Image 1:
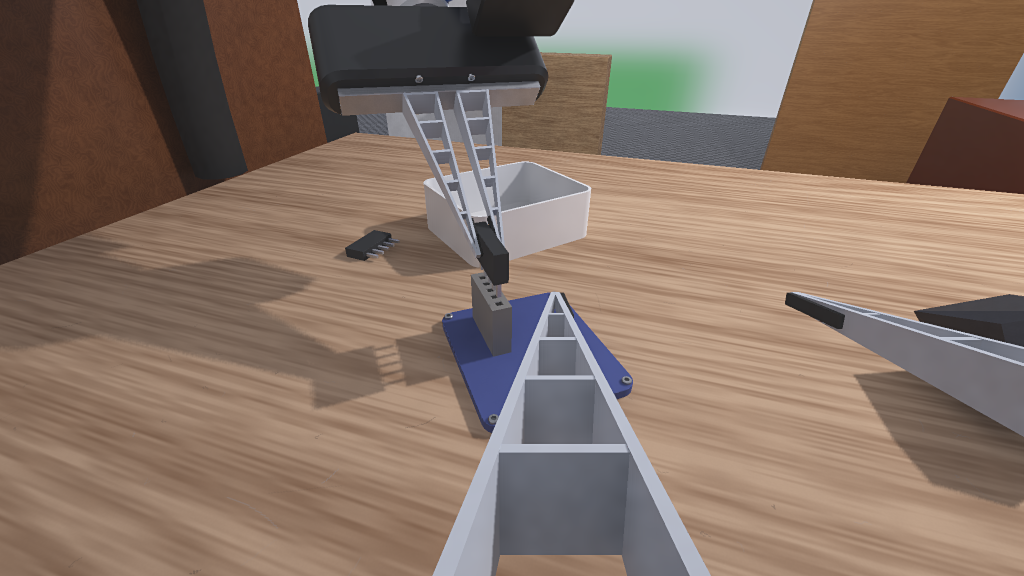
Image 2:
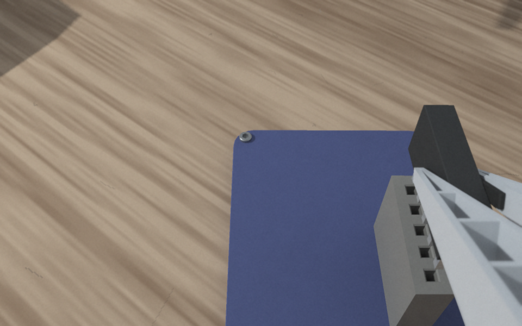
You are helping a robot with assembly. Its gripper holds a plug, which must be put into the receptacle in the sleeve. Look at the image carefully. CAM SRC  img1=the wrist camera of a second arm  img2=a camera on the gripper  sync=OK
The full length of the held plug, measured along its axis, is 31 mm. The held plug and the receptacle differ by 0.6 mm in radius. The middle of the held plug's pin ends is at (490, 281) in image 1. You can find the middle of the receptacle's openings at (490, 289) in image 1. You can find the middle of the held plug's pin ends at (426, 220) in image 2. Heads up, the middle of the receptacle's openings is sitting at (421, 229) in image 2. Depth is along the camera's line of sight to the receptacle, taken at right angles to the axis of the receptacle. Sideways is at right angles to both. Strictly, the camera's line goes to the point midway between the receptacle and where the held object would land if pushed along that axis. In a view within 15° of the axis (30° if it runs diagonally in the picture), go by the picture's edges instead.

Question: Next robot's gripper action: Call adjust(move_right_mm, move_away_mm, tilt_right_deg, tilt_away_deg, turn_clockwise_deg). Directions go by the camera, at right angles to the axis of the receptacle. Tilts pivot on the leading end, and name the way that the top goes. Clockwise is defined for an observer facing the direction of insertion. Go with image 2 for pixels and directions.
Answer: adjust(0.0, 0.0, 1, -2, 0)
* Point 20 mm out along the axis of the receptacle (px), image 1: (489, 261)
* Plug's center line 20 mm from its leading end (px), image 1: (489, 253)
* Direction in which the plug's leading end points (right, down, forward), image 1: [-0.01, 0.82, 0.57]
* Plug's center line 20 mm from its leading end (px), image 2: (444, 181)
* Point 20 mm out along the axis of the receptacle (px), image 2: (438, 195)
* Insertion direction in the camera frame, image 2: [-0.01, 0.62, 0.79]
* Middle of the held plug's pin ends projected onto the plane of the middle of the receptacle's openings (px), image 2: (421, 229)
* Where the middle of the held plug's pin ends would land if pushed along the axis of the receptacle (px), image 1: (490, 289)
